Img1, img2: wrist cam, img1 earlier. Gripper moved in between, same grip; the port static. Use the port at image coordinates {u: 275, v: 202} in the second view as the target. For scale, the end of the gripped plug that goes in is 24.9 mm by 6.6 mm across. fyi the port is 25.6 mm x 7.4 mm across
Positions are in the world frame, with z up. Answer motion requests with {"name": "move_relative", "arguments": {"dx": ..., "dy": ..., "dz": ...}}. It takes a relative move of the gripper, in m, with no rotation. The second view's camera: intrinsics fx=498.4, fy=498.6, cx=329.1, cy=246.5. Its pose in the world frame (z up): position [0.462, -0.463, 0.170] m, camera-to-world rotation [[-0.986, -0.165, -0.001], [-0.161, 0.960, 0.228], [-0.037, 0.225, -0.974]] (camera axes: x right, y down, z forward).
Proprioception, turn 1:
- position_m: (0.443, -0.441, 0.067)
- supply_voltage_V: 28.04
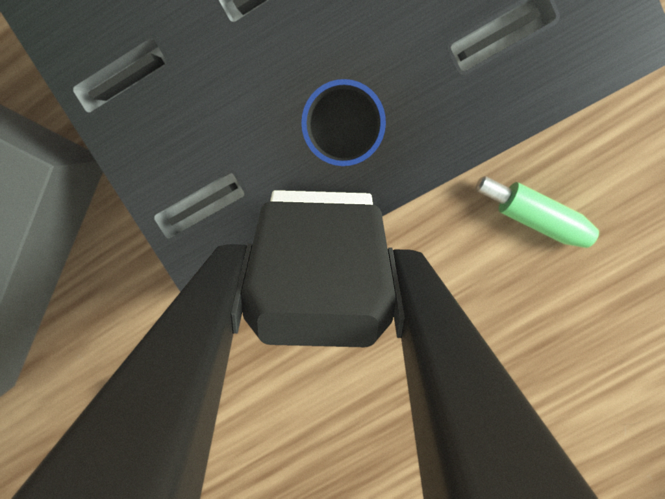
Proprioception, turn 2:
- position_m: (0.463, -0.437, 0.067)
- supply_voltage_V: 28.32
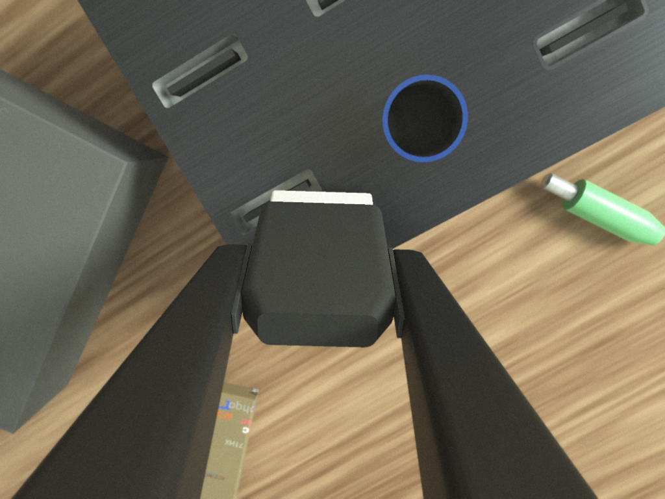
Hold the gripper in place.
{"name": "move_relative", "arguments": {"dx": 0.000, "dy": 0.000, "dz": 0.000}}

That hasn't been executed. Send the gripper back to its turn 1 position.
{"name": "move_relative", "arguments": {"dx": -0.020, "dy": -0.004, "dz": 0.000}}

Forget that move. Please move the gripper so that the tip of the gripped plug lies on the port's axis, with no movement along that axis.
{"name": "move_relative", "arguments": {"dx": 0.013, "dy": 0.003, "dz": 0.000}}
